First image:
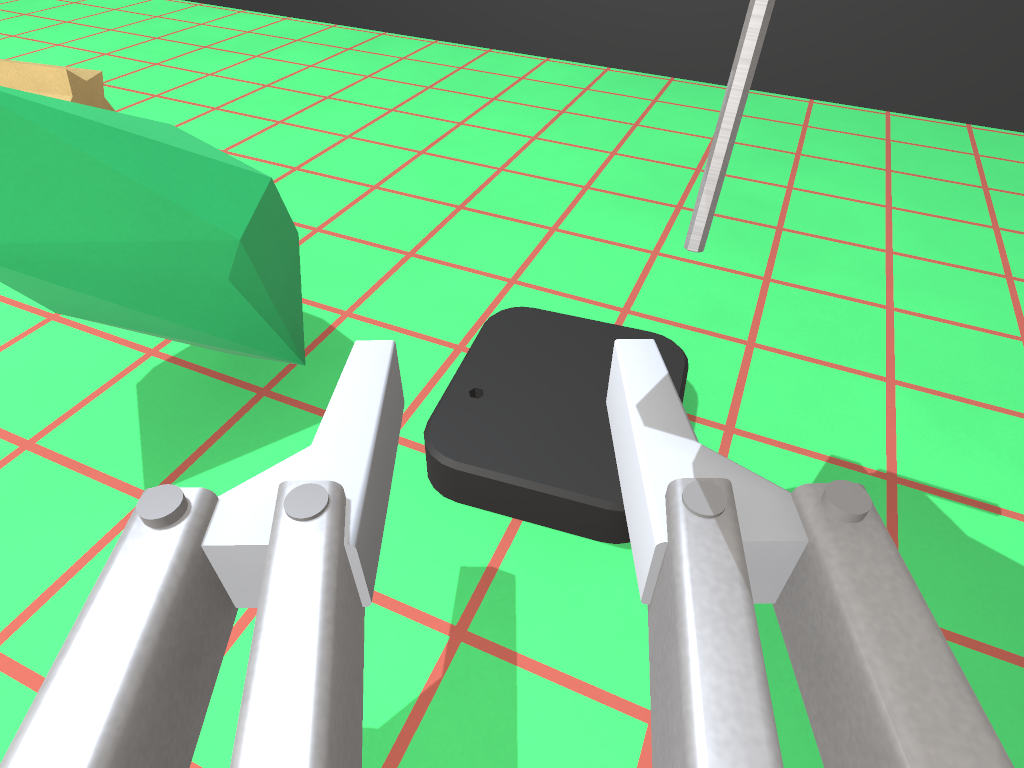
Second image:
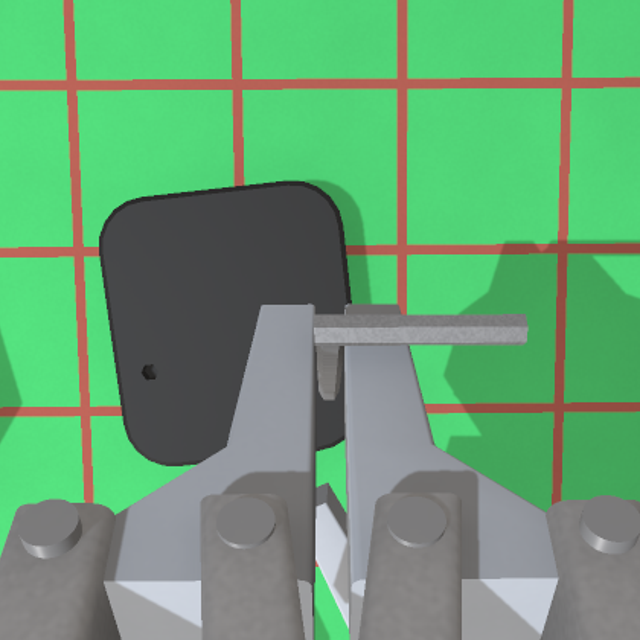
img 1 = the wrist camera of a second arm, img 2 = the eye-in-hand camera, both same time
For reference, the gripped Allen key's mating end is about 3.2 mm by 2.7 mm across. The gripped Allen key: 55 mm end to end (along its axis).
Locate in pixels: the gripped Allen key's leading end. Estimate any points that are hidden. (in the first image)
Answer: [693, 250]
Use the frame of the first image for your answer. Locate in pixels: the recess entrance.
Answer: [476, 393]
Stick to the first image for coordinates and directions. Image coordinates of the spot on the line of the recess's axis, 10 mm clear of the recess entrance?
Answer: [476, 357]
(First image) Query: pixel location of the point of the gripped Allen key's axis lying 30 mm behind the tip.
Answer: [752, 36]
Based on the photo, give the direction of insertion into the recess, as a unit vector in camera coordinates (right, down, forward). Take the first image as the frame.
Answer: [-0.03, 0.74, 0.67]
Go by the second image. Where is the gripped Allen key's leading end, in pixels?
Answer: [328, 391]
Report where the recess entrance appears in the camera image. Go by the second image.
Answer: [149, 372]
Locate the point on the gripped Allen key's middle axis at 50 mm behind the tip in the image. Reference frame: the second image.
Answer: [330, 337]
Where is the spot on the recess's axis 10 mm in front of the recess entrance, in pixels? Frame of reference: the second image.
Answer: [139, 378]
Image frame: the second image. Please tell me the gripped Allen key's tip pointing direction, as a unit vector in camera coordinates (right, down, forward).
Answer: [-0.02, 0.14, 0.99]
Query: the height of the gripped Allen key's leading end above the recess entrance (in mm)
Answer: 43.8 mm
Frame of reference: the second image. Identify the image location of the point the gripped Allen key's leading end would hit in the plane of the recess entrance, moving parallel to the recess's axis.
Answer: [329, 359]
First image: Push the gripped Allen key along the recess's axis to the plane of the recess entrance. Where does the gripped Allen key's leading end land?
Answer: [646, 438]
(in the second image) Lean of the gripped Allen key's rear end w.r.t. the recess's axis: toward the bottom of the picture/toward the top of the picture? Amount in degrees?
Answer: Up, 15.0 degrees
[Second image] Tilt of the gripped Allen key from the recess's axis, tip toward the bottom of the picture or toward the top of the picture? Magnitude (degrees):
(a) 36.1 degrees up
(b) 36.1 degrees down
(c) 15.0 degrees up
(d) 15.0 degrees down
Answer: d
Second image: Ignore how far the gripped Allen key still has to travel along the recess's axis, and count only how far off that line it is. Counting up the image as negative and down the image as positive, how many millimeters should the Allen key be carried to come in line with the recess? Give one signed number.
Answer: +2.6 mm
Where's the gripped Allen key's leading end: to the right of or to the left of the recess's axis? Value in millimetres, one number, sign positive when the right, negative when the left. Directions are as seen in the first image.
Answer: 36.5
